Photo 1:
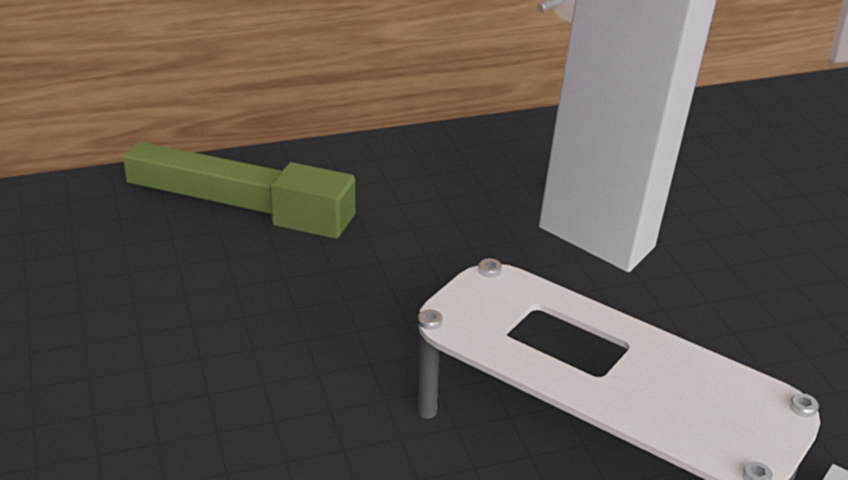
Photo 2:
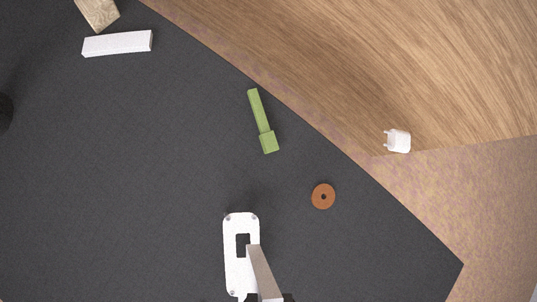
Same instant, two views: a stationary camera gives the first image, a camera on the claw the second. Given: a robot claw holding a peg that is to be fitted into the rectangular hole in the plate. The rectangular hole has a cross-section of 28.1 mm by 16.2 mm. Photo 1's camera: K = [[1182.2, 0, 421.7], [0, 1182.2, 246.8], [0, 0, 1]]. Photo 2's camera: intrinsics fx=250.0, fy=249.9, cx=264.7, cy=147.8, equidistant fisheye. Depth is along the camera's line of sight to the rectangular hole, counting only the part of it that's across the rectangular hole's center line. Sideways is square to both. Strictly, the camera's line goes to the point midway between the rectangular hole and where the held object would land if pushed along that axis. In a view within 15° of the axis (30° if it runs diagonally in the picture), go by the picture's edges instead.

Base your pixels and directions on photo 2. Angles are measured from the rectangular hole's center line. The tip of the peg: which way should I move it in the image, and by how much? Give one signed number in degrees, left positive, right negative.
5°
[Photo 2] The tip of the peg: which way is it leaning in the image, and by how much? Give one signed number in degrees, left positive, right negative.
-5°
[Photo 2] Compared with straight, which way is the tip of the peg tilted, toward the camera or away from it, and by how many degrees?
Toward the camera, 3°
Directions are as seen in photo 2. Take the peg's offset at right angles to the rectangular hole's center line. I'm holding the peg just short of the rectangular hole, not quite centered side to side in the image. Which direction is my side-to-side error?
Rightward.
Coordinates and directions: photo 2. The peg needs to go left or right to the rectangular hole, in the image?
Left
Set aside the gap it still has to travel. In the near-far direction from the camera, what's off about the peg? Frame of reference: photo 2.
It's too far from the camera.
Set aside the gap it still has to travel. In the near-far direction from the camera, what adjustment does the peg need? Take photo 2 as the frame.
Move it nearer the camera.
